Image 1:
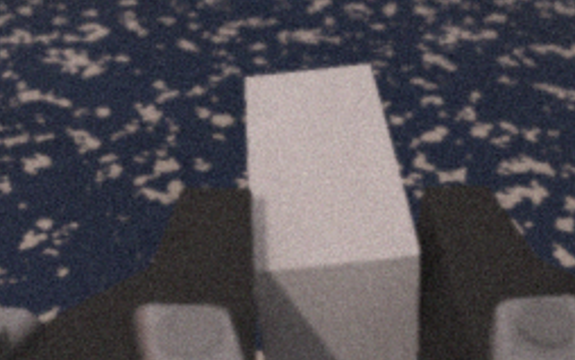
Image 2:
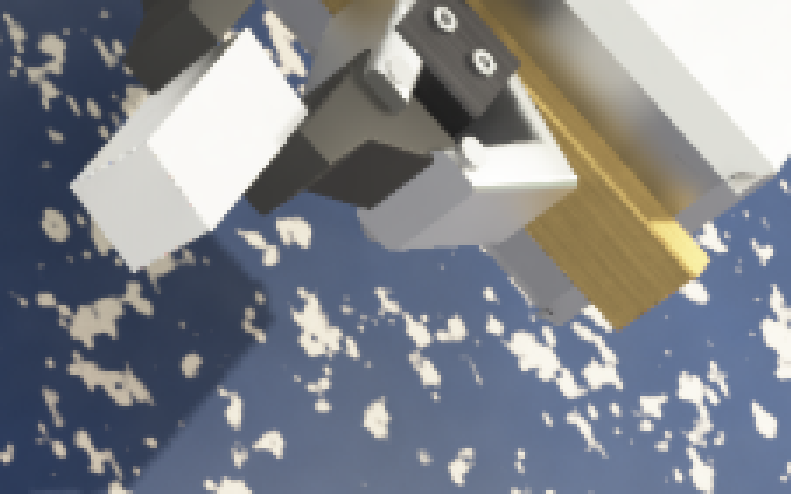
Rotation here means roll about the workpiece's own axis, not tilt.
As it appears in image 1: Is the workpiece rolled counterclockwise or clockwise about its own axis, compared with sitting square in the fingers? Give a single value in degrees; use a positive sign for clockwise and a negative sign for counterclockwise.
-7
